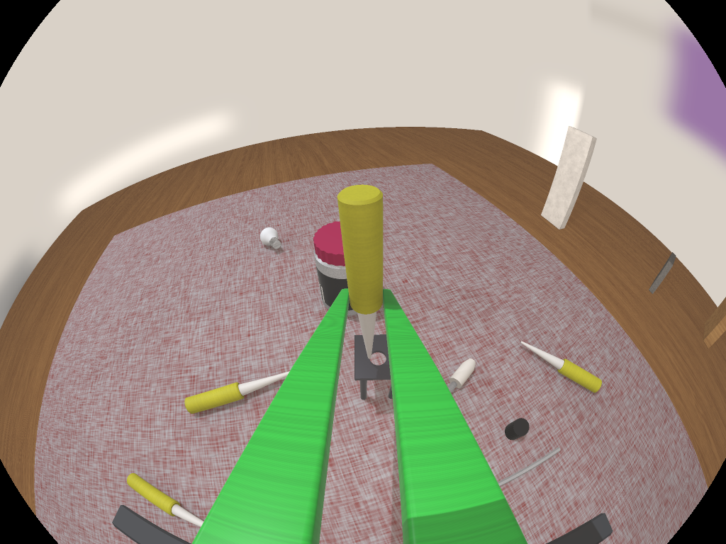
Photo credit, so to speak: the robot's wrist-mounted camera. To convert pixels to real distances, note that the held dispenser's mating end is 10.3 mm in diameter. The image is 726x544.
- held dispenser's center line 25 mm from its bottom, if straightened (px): (370, 336)
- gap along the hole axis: 5.7 mm
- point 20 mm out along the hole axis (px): (379, 342)
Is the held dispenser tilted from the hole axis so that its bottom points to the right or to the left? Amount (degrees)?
2 degrees right
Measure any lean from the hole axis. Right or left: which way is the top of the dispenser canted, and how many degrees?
Left, 2 degrees
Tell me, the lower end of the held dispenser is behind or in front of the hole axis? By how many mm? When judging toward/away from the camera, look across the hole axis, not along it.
3.1 mm in front
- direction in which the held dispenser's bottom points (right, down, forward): [0.05, 0.74, 0.67]
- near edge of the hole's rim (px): (377, 365)
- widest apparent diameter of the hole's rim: 17 px
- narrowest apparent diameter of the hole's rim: 15 px
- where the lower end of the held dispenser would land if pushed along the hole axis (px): (369, 361)
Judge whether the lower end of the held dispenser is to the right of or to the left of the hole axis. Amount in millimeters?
5.4 mm left
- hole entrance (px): (378, 357)
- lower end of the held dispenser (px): (369, 357)
